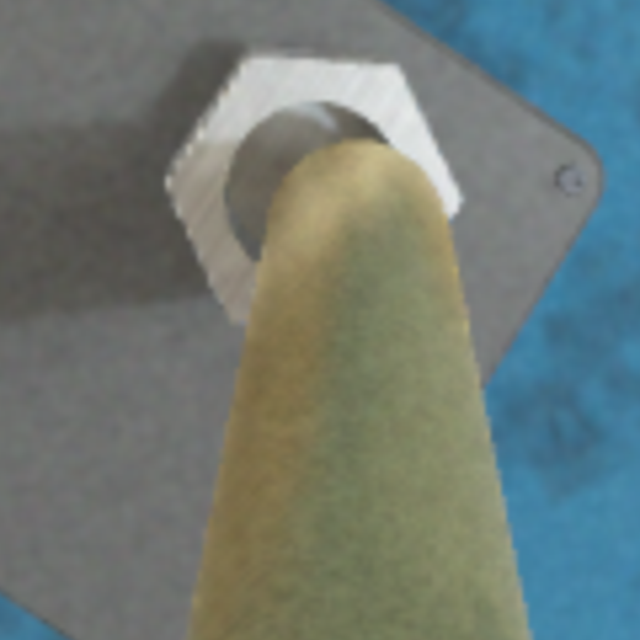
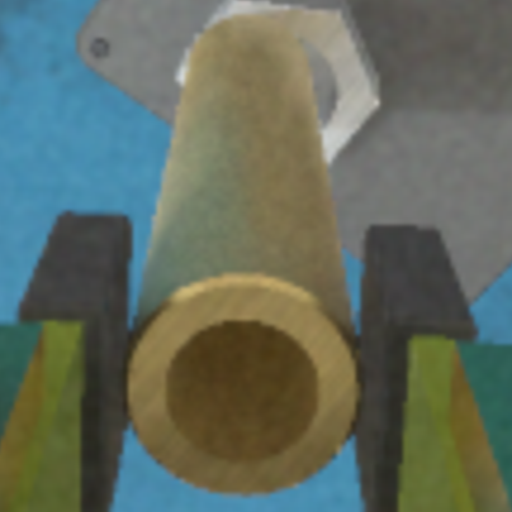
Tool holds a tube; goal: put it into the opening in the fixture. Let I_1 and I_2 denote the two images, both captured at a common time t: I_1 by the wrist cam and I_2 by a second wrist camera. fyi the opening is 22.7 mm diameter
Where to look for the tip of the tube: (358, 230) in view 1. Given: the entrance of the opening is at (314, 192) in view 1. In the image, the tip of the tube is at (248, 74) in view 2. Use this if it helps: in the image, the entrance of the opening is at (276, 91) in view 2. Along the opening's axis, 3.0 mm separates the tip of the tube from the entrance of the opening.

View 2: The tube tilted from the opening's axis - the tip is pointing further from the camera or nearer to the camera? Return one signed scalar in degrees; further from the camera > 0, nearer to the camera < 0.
7
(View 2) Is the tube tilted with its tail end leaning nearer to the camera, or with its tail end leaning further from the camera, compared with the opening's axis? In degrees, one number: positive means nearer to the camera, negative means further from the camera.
7
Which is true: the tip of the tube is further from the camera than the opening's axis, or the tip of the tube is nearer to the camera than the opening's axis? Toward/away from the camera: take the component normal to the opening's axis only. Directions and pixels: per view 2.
nearer
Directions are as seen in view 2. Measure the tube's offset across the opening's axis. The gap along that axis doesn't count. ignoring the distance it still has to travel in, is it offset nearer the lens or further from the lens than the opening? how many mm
nearer the lens, 3 mm
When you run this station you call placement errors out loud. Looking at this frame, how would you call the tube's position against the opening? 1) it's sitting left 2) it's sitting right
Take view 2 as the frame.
1
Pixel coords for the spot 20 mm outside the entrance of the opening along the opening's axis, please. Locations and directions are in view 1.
(323, 229)
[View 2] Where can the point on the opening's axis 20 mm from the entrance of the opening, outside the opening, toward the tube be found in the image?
(269, 135)
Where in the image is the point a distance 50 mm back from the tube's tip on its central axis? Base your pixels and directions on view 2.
(246, 166)
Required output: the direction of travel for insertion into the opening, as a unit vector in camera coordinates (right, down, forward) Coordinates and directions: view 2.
[0.11, -0.34, 0.94]
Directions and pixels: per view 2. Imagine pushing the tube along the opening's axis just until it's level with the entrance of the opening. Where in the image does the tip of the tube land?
(249, 68)
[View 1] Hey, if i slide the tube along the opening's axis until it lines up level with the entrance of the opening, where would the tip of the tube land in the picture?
(356, 225)
